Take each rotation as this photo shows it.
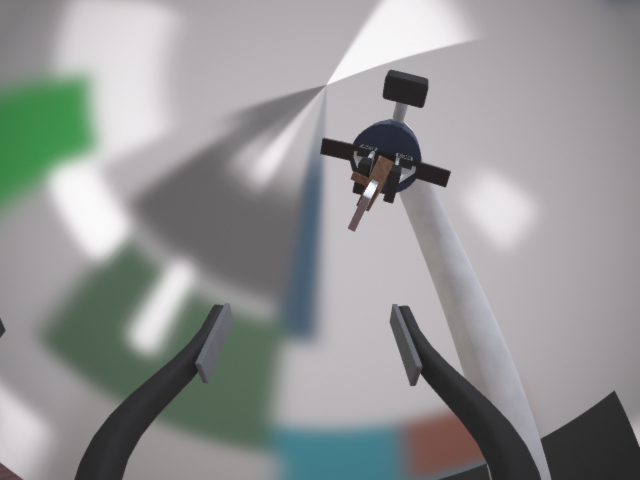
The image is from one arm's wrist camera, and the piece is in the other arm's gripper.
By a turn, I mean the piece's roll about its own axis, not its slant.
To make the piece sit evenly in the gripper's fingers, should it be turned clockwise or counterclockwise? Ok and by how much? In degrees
Counterclockwise, 11°
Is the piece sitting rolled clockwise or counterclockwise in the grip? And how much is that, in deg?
Clockwise, 11°
